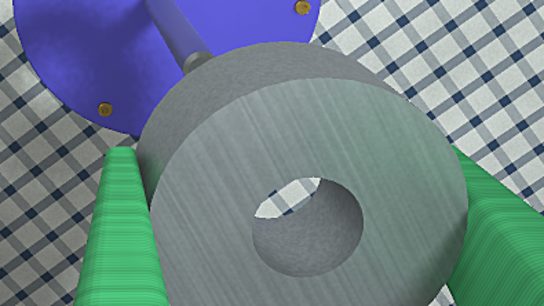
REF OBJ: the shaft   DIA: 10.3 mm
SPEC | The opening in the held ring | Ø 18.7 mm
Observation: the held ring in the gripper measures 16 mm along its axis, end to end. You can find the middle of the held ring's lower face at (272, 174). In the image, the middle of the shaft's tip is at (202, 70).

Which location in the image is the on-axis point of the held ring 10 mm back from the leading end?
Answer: (292, 205)

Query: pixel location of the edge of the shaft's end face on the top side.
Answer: (203, 56)

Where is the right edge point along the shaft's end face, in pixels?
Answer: (216, 70)

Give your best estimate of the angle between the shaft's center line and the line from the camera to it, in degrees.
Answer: 27.2

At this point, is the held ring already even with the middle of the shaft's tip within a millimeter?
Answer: no

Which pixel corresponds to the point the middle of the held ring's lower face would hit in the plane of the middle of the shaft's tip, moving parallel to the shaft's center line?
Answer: (192, 52)

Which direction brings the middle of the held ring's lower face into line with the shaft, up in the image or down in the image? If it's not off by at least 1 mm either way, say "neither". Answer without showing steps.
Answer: down

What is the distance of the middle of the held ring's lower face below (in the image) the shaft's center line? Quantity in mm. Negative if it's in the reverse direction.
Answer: -5.3

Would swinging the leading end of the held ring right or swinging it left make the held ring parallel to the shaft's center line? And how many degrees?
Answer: 0.0°

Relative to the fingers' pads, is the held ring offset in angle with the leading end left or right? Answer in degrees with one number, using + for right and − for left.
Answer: 0.0
